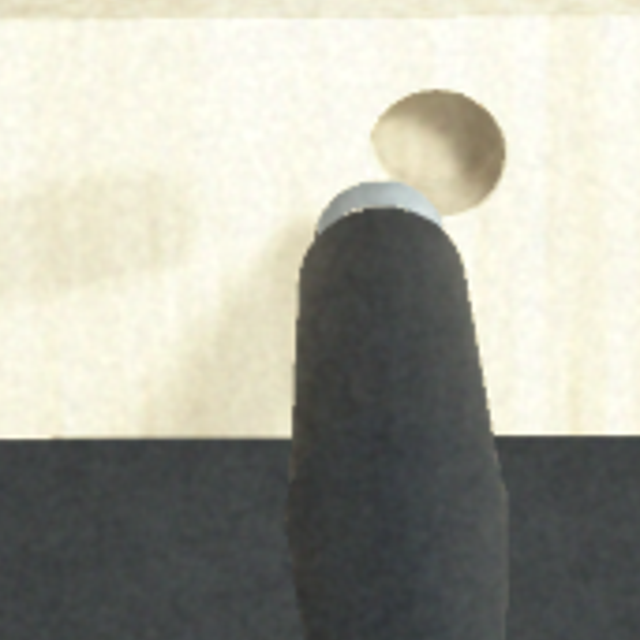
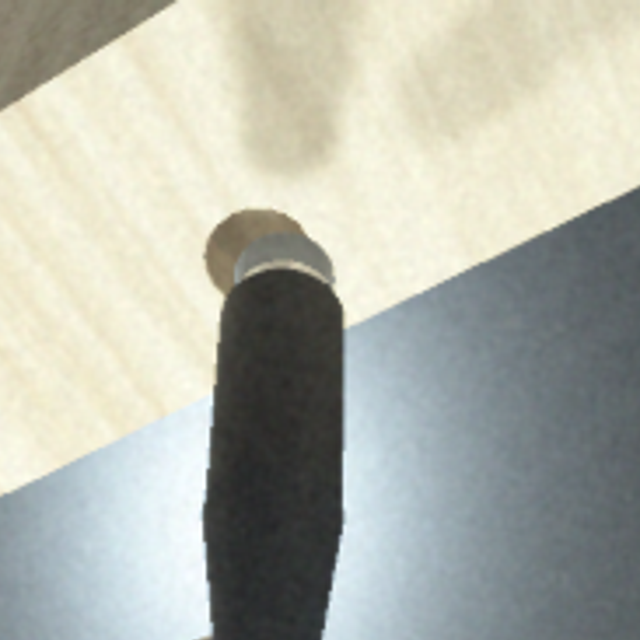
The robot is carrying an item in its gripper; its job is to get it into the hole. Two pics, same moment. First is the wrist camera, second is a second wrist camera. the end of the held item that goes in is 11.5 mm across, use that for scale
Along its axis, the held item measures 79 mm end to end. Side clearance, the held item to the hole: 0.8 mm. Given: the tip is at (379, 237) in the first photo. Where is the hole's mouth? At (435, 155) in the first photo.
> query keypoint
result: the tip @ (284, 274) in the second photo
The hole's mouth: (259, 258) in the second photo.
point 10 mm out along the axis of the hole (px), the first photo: (437, 205)
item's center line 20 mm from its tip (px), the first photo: (387, 358)
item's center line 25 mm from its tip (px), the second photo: (277, 424)
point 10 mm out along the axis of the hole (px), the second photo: (257, 307)
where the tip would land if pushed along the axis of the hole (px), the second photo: (285, 221)
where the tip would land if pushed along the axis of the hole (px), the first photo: (381, 181)
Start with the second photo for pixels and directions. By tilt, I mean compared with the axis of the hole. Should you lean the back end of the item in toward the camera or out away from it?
toward
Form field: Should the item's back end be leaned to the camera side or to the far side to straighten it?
The back end should be leaned 3° to the camera side.
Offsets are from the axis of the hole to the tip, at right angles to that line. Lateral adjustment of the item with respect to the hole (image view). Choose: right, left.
Left
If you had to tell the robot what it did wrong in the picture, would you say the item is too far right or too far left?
I'd say it's too far right.
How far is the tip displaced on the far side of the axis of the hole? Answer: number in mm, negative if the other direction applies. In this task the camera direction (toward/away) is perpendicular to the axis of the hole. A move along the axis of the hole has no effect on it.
-5.0
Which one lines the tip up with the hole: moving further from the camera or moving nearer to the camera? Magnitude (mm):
5.0 mm further
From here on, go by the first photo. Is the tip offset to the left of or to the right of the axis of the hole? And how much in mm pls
5.1 mm left
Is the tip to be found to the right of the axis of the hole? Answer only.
no
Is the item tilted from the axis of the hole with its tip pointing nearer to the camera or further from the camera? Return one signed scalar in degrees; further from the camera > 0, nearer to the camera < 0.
2
